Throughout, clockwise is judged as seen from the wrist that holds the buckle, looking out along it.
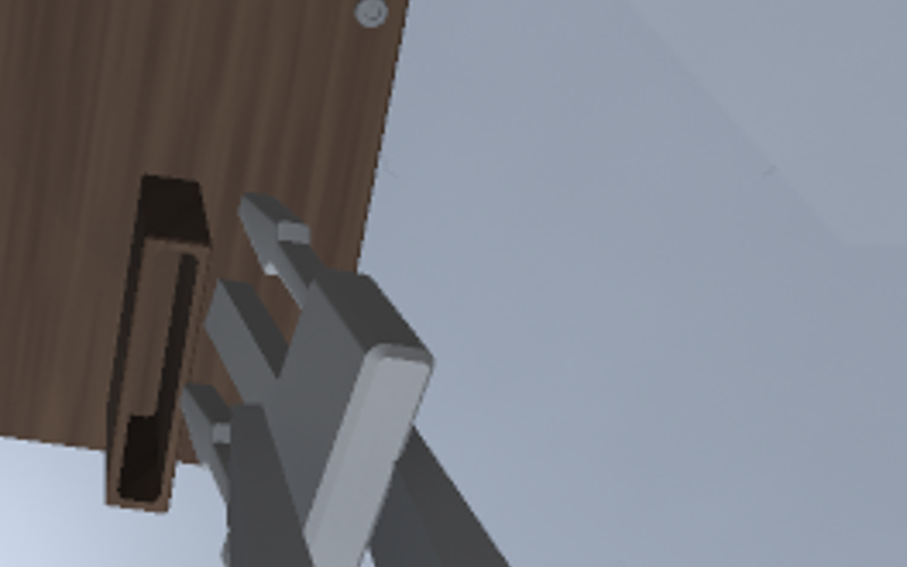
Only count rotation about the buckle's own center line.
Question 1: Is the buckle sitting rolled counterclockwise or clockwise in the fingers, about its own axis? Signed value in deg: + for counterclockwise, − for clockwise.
-15
